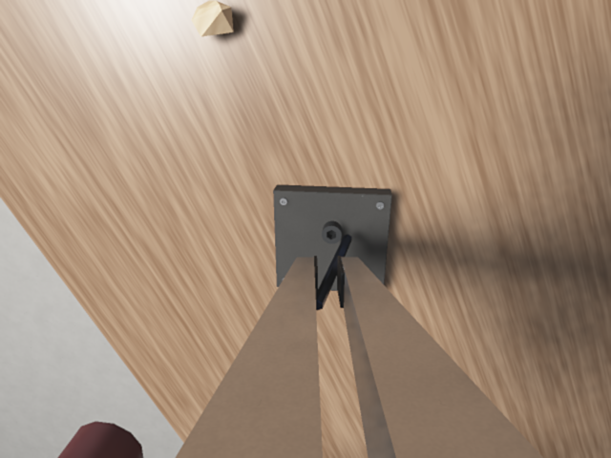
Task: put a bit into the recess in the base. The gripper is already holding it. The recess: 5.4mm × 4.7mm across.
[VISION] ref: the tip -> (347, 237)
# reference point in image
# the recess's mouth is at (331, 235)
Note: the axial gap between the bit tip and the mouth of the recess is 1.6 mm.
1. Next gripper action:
Swing the bit's rear end 9° right, pivoting on its tip. Shift the bit 8.4 mm left. Then guide it straight in.
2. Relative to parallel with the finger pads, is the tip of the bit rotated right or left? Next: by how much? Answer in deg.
right, 15°
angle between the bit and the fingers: 18°
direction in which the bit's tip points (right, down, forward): [0.26, -0.39, 0.88]
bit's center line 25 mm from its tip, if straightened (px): (346, 261)
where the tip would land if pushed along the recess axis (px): (348, 236)
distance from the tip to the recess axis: 8.4 mm
